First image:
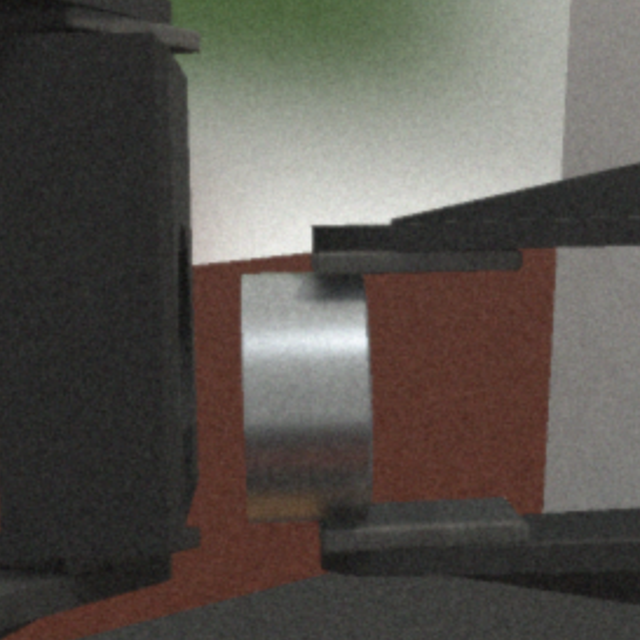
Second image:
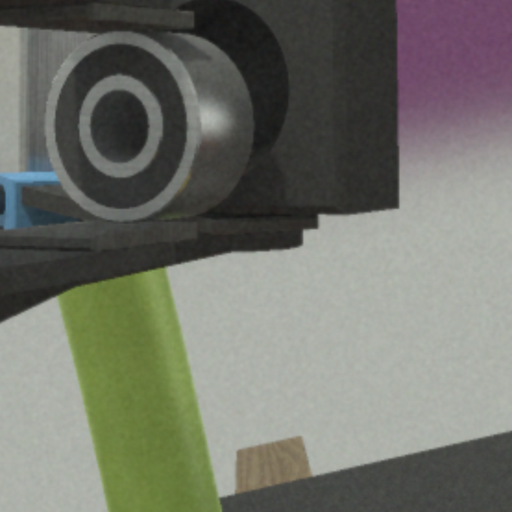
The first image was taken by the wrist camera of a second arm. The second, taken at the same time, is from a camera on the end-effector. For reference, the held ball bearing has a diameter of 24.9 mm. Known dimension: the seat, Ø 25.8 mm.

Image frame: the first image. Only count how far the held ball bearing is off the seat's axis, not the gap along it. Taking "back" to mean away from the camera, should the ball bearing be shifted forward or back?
back
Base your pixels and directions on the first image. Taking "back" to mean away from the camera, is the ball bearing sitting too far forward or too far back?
too far forward
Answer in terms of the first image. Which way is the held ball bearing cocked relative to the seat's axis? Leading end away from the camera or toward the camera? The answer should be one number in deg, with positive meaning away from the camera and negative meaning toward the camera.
0
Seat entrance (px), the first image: (186, 350)
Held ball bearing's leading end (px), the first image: (245, 398)
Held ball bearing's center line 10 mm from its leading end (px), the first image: (346, 394)
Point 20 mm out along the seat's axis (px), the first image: (385, 344)
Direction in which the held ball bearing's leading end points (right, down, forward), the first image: [-0.99, 0.03, -0.14]
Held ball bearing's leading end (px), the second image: (176, 125)
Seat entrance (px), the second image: (209, 90)
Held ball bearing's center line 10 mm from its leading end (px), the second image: (129, 126)
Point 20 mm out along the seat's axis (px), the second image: (115, 87)
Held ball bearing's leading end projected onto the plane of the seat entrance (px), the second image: (202, 125)
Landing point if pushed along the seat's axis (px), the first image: (186, 400)
